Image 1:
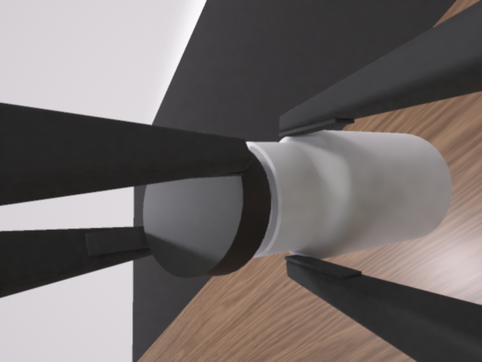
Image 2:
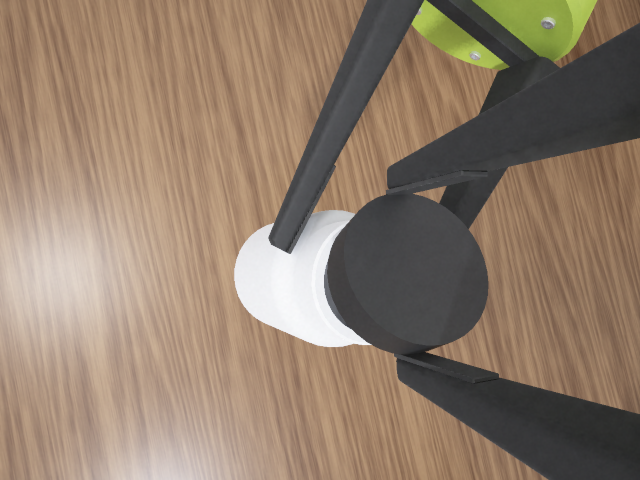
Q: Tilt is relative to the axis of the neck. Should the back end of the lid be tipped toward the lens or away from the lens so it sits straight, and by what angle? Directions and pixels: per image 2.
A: Away from the lens, 3.4°
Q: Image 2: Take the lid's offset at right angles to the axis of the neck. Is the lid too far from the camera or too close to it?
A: Too far from the camera, by 2 mm.
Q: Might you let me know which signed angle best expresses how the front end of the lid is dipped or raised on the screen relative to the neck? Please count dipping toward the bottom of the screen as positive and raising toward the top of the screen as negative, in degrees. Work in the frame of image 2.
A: +20.2°
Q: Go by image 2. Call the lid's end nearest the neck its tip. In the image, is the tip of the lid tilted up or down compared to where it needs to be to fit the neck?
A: down
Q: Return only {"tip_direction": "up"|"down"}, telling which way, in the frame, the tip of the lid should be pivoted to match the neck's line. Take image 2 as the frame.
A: {"tip_direction": "up"}
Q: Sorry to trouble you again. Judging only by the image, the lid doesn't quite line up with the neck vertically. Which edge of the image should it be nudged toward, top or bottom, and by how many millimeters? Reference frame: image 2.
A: Bottom, 1 mm
